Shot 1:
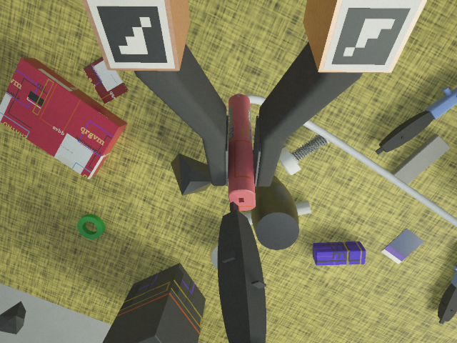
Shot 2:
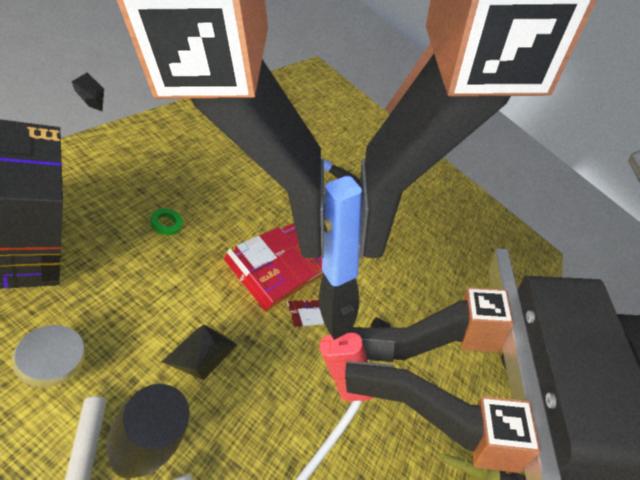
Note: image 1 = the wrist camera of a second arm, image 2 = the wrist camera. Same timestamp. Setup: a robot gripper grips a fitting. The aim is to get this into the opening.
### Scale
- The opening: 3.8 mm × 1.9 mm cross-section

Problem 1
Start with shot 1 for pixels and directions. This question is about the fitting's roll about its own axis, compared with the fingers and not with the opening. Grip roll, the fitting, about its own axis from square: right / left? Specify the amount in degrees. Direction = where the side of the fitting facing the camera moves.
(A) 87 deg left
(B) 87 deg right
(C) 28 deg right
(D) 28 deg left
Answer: D

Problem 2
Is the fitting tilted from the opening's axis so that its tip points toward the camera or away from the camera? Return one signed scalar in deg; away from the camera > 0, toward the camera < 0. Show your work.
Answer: If it were straight, the fitting would be seen about 65° from end-on
It's seen about 53° from end-on
Its rear end leans 65 - 53 = 12° toward the camera, so its tip points away from the camera
Final answer: +12

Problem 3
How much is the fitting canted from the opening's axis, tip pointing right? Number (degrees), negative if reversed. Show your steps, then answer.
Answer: Tip at (233, 204)
30 mm back along its center line: (241, 283)
If it were straight, that would be at (234, 289)
The difference has a component of 7.1 px right
At about 3.18 px/mm, that's 7.1 / 3.18 = 2.2 mm
Its rear end leans asin(2.2 / 30) = 4° that way, so its tip points left
Final answer: -4

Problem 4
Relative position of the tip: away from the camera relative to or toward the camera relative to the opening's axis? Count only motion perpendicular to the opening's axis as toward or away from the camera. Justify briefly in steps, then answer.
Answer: Shot 1: tip at (233, 204), opening at (241, 200)
Shot 2: tip at (337, 336), opening at (343, 342)
Let g be the gap along the axis, d the offset away from shot 1's camera, and s the offset to the right in shot 1
s ≈ -2.7 mm
In shot 1 it looks 1.6 mm out along the axis: 0.9 g + 0.44 d + 0.01 s = 1.6
In shot 2 it looks -1.4 mm across the axis (right is positive): -0.93 d - 0.36 s = -1.4
Solving: g = 0.6 mm, d = 2.6 mm
Final answer: Away

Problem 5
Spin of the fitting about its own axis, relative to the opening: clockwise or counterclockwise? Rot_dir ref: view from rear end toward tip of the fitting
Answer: Counterclockwise
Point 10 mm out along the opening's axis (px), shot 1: (241, 225)
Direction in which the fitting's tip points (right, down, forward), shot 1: [-0.07, -0.72, 0.69]
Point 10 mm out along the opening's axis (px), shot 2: (338, 330)
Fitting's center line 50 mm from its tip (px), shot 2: (340, 267)
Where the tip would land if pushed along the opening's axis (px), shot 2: (337, 336)
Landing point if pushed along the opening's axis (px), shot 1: (233, 203)
